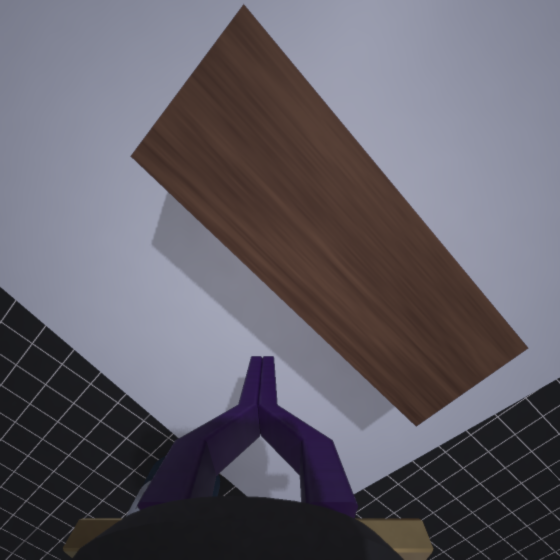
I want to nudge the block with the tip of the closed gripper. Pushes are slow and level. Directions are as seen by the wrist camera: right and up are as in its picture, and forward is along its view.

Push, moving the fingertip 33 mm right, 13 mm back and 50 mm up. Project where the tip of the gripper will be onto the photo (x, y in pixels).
(337, 269)

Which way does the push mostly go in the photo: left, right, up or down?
up

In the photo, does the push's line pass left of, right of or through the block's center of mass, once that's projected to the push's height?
Through it

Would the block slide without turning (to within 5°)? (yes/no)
yes

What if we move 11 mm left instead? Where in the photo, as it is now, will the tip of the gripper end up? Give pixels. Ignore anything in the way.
(240, 372)

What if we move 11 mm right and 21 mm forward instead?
(284, 357)

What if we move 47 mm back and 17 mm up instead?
(251, 379)
